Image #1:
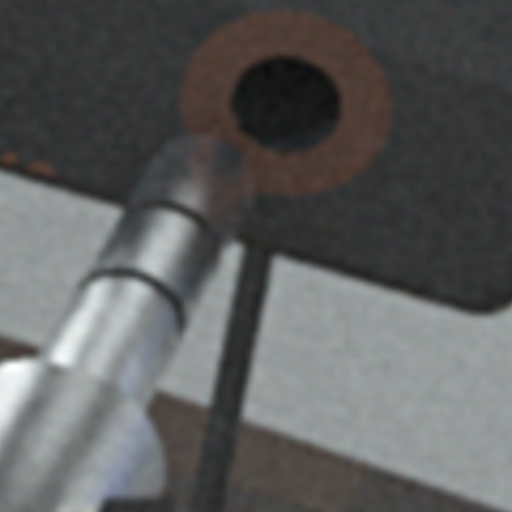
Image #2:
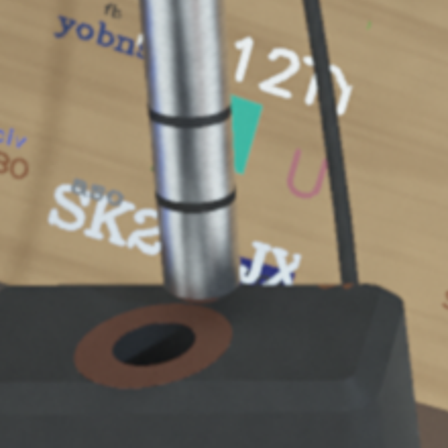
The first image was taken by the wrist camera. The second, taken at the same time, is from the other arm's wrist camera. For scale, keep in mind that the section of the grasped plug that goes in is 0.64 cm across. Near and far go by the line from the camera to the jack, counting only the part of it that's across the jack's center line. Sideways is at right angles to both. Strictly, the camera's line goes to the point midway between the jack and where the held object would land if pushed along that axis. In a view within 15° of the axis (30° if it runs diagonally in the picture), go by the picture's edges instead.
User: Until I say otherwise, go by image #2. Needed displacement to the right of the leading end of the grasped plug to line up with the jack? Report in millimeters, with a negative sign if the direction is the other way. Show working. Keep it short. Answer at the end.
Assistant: Tip at (202, 290), jack at (154, 344)
Gap along the axis ≈ 2.3 mm
Pushed straight in, it lands at (207, 312)
Its miss has a component of 58.6 px to the right
Scale that way ≈ 12.41 px/mm
Offset = 58.6 / 12.41 = 4.7 mm
So: -4.7
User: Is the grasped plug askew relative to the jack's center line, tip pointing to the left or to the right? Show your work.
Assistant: Tip at (202, 290)
20 mm back along its center line: (187, 72)
If it were straight, that would be at (158, 75)
The difference has a component of 28.7 px to the right
At about 13.35 px/mm, that's 28.7 / 13.35 = 2.1 mm
Its back end leans asin(2.1 / 20) = 6° that way, so its tip points to the left
So: left
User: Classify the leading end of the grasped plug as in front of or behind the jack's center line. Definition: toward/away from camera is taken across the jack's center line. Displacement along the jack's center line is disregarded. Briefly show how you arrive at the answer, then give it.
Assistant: Image #2: tip at (202, 290), jack at (154, 344)
Image #1: tip at (207, 172), jack at (286, 104)
Let g be the gap along the axis, d the offset away from image #2's camera, and s the offset to the right in image #2
s ≈ 4.7 mm
In image #2 it looks 3.7 mm out along the axis: 0.85 g + 0.53 d - 0.01 s = 3.7
In image #1 it looks 5.2 mm out along the axis: 0.47 g + 0.83 d + 0.29 s = 5.2
Solving: g = 2.4 mm, d = 3.3 mm
So: behind
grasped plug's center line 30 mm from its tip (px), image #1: (51, 457)
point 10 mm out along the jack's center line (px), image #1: (263, 183)
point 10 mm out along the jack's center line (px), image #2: (130, 241)
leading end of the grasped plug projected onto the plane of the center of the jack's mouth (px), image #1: (213, 154)
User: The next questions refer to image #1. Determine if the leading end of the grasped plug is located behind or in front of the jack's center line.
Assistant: behind
